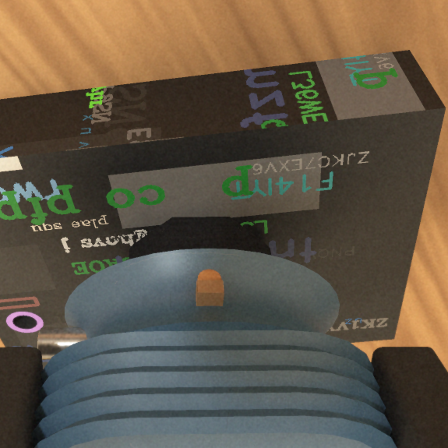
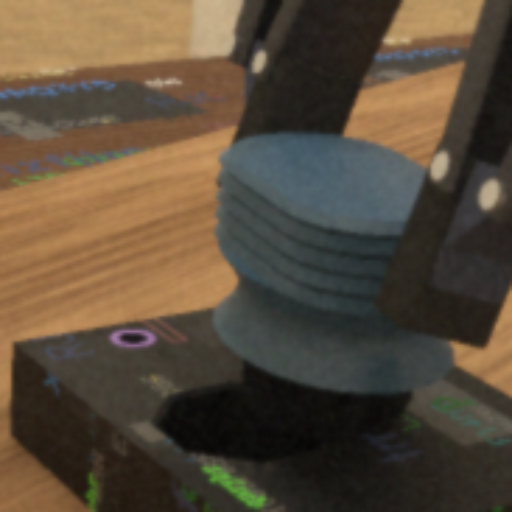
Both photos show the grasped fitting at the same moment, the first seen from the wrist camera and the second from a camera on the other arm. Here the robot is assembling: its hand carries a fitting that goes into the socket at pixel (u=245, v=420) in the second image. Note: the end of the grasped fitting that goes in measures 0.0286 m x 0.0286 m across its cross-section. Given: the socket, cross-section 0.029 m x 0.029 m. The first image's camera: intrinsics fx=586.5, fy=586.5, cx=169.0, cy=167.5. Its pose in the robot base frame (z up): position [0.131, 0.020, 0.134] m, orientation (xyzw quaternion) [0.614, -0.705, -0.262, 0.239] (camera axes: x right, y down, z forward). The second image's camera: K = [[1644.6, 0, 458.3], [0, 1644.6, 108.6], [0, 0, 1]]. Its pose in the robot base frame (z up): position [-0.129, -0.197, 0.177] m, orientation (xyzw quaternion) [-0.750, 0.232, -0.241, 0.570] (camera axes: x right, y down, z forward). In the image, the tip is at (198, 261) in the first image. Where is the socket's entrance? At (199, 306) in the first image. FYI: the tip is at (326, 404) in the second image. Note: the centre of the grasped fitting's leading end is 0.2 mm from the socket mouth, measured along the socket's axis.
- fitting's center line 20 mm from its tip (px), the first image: (203, 345)
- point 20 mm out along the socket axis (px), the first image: (205, 388)
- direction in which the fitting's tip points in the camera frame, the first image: [-0.02, -0.66, 0.75]
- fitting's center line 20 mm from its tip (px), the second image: (335, 300)
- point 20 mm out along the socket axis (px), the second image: (253, 312)
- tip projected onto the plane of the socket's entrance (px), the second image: (326, 405)
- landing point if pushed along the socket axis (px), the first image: (198, 260)
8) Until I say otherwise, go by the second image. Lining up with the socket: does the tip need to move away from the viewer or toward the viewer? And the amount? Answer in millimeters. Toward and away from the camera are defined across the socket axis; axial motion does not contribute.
8.3 mm toward
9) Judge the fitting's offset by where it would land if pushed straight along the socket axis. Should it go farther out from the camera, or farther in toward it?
Farther in toward the camera, 8.3 mm.
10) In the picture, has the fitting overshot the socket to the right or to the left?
It has overshot to the right.
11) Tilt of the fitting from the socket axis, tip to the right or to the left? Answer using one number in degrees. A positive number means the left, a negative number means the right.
0.0
